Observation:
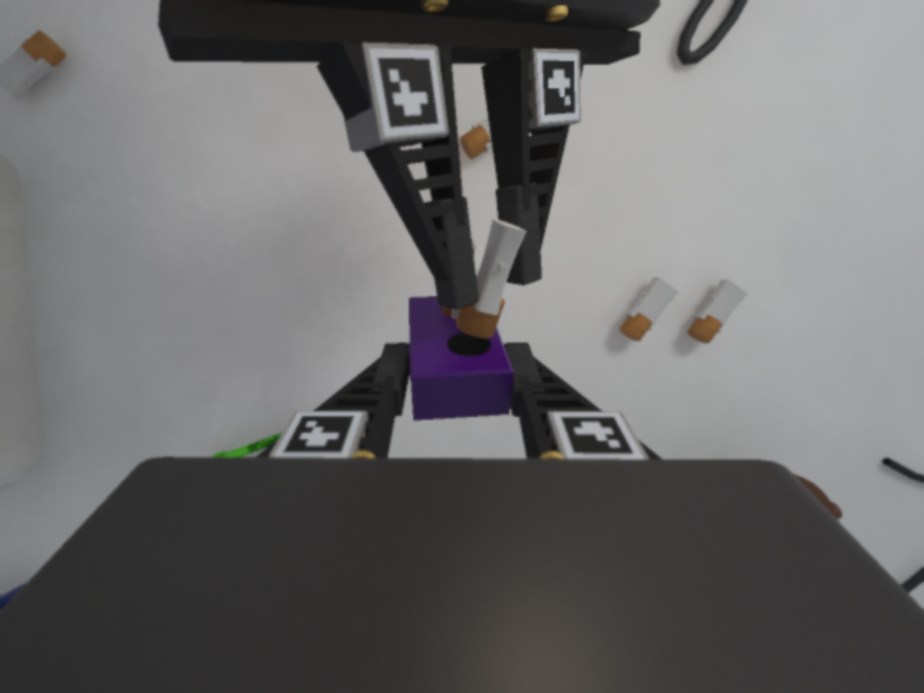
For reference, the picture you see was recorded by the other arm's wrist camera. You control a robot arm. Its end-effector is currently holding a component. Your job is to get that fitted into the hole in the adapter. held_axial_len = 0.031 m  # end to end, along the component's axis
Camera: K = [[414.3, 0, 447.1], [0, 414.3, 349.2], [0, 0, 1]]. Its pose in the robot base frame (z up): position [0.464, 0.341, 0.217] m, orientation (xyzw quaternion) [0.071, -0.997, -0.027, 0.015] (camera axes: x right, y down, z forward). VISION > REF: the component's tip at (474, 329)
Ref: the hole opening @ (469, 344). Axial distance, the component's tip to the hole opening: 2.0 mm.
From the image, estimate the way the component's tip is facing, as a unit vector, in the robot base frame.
[0.13, 0.94, -0.33]
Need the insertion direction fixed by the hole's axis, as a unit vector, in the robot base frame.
[-0.14, 0.85, -0.51]
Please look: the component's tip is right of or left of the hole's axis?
Right
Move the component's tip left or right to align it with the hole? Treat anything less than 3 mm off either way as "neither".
neither
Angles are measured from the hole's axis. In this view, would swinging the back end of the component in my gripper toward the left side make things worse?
No
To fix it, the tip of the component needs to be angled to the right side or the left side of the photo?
It needs to be angled to the right side.
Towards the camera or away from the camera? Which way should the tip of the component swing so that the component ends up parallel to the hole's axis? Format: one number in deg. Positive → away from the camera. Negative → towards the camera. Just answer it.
12
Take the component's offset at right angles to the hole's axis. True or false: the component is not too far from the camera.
False
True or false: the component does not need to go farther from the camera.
True
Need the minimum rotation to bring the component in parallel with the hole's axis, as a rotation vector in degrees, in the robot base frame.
[-12, 7, 14]
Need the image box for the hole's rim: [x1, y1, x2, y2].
[446, 332, 491, 356]
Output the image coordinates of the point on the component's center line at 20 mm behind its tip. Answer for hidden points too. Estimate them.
(495, 265)
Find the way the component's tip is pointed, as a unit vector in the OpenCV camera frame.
[-0.27, 0.89, 0.37]
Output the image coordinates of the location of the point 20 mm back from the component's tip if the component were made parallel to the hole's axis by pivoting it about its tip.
(476, 266)
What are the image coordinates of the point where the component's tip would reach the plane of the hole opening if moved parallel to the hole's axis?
(474, 335)
